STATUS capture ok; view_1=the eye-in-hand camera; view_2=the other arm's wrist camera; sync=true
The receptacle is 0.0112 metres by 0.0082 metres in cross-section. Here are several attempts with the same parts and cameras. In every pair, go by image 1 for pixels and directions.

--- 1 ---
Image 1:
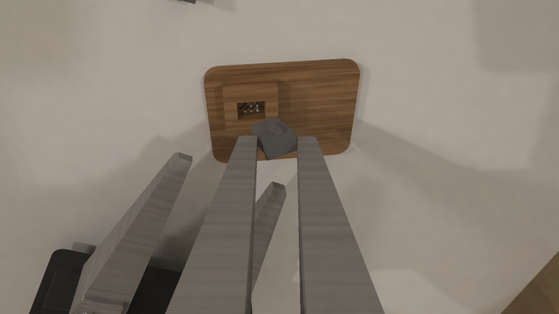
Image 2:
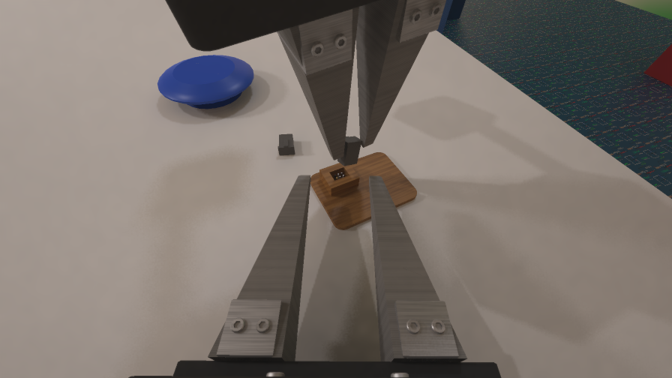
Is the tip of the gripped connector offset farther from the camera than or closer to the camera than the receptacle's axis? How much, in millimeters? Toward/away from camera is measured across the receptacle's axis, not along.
Farther, 2 mm
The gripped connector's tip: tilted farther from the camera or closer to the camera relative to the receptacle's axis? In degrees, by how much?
Farther, 13°
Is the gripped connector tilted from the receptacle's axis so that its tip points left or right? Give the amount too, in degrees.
Left, 16°
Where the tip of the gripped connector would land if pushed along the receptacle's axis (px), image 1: x=262, y=113
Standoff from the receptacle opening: 10 mm

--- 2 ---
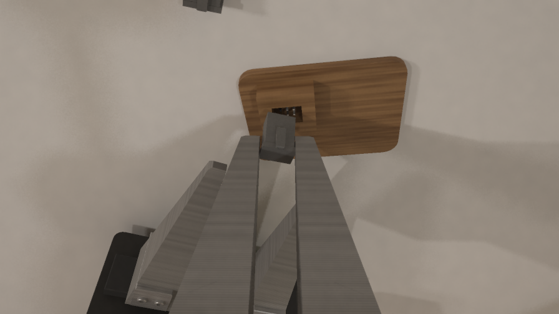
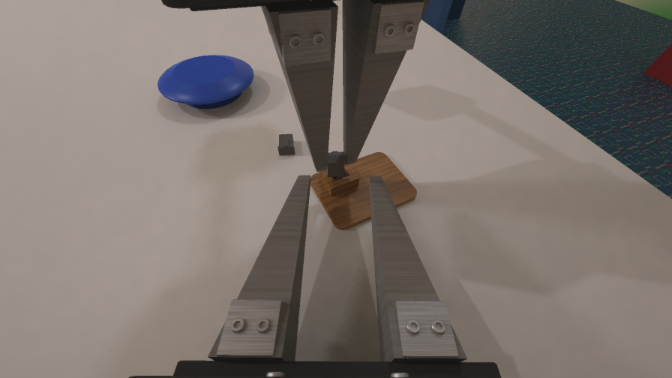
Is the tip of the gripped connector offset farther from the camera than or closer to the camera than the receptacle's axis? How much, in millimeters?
0 mm
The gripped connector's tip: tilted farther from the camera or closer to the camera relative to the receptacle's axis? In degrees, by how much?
Closer, 7°
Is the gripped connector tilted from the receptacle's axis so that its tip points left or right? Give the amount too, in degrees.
Right, 3°
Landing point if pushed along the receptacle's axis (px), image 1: x=279, y=115
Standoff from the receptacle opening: 3 mm

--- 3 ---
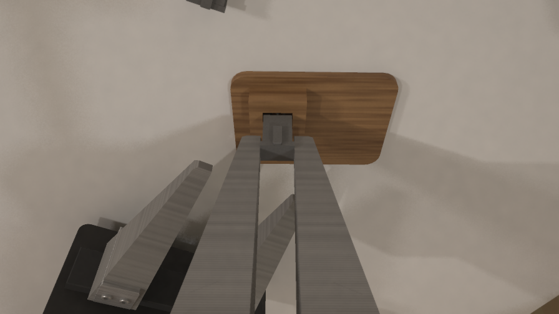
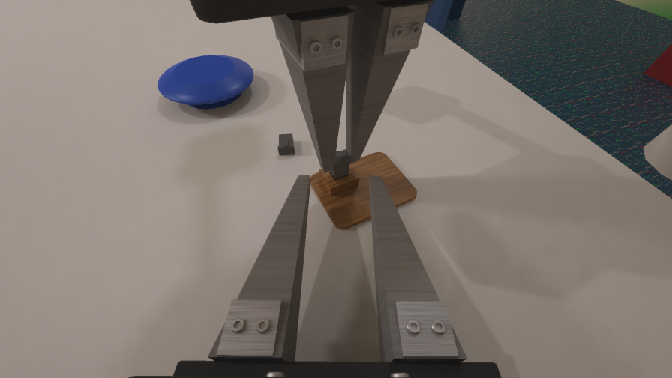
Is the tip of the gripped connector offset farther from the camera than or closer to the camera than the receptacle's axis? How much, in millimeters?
0 mm
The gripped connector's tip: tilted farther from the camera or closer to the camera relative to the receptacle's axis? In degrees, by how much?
0°
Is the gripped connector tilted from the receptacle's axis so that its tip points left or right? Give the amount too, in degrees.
0°
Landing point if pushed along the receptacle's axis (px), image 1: x=277, y=120
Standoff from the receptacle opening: 1 mm
